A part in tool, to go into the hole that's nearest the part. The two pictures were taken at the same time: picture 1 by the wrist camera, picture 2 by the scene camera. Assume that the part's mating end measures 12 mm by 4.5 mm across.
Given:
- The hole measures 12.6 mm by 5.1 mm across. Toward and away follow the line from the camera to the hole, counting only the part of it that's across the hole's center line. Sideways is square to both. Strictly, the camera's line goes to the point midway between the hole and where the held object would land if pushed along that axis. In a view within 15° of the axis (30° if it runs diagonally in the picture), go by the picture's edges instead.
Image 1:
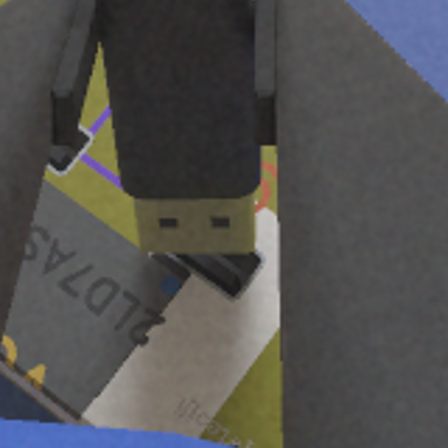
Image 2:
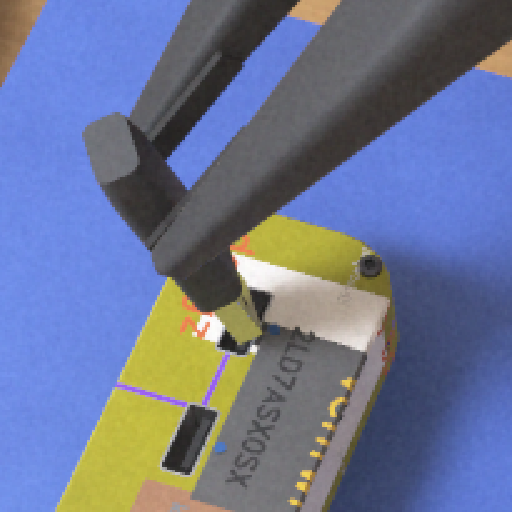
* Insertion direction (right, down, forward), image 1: [0.11, 0.53, 0.84]
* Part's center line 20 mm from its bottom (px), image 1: (186, 117)
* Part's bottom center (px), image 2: (242, 312)
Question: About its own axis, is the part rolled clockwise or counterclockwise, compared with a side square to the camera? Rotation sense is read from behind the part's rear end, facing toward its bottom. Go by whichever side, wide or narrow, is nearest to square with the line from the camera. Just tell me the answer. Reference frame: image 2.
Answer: Clockwise
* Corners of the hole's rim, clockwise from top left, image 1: (171, 193), (263, 259), (234, 298), (141, 231)
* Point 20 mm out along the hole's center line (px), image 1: (173, 177)
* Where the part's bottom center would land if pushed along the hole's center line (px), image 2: (244, 321)
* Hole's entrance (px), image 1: (202, 245)
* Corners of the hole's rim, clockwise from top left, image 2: (244, 286), (272, 295), (244, 356), (216, 347)
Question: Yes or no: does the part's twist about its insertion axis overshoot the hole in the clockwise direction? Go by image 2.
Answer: No
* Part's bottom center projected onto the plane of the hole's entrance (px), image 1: (202, 245)
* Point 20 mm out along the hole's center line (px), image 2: (228, 257)
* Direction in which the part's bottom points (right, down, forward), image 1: [0.03, 0.73, 0.68]
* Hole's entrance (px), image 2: (244, 321)
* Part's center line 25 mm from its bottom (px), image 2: (180, 234)
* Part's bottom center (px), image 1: (198, 236)
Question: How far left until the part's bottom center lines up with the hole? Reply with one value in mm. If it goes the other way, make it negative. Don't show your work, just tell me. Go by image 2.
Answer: 0
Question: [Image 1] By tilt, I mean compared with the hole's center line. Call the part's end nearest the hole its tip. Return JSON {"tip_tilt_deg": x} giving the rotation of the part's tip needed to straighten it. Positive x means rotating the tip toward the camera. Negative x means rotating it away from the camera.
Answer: {"tip_tilt_deg": -12}
